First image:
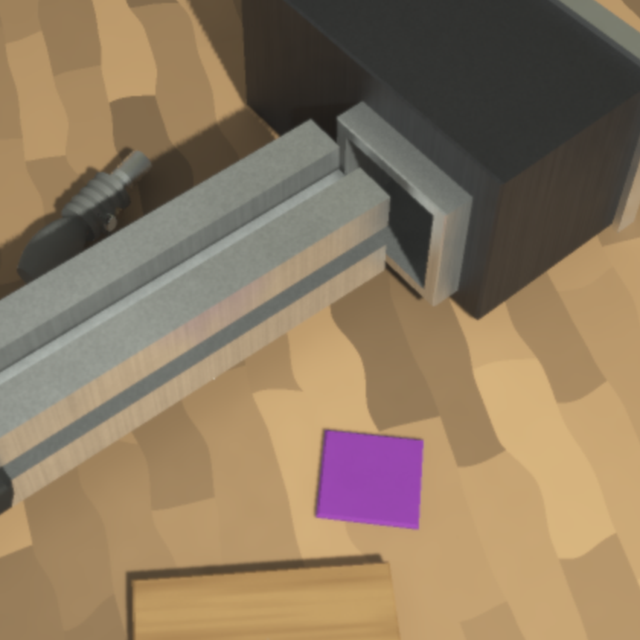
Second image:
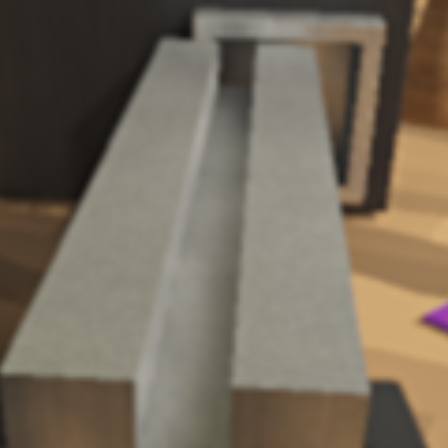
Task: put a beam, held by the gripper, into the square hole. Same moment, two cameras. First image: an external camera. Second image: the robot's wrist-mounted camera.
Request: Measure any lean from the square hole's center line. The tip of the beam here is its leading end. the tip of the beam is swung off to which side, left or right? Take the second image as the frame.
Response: right
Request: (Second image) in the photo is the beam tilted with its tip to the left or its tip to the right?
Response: right
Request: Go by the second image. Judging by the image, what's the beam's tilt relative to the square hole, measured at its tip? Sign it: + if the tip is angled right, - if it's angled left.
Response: 2.1°
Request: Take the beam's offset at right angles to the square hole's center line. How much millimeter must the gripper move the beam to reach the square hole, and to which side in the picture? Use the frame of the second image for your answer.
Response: 10.0 mm to the right
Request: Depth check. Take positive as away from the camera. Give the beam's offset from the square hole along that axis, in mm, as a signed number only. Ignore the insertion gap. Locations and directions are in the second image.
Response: -1.3
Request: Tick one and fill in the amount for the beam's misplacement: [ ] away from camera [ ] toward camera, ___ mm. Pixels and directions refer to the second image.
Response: Toward camera, 1.3 mm
